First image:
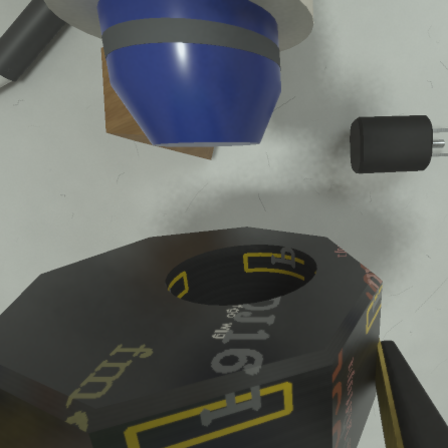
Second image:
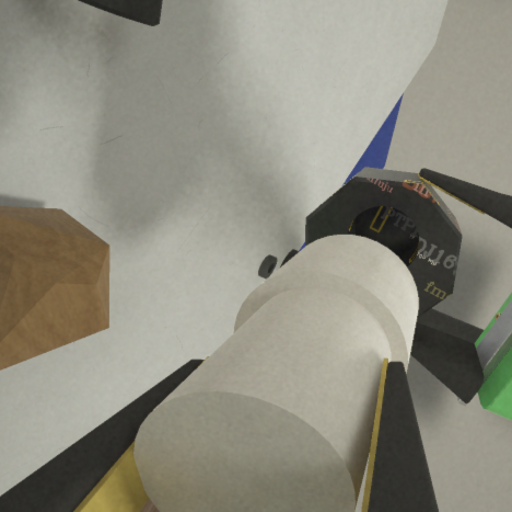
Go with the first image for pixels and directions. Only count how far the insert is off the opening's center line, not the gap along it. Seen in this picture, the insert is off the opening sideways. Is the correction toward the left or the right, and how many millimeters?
Toward the right, 4.7 mm

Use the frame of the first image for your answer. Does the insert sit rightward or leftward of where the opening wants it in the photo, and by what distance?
Leftward, 4.7 mm

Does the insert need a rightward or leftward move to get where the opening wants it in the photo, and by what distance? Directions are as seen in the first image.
Rightward, 4.7 mm

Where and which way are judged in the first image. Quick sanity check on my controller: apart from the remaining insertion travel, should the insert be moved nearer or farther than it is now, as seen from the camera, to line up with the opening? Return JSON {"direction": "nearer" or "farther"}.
{"direction": "nearer"}

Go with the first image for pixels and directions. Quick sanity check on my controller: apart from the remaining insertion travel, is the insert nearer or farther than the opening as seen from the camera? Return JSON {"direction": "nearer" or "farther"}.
{"direction": "farther"}

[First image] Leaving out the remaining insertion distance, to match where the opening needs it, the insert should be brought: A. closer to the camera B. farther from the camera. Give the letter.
A

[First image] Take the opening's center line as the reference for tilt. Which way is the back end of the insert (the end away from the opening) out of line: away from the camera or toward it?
Away from the camera

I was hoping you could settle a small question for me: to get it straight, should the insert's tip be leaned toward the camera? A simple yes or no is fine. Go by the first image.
No
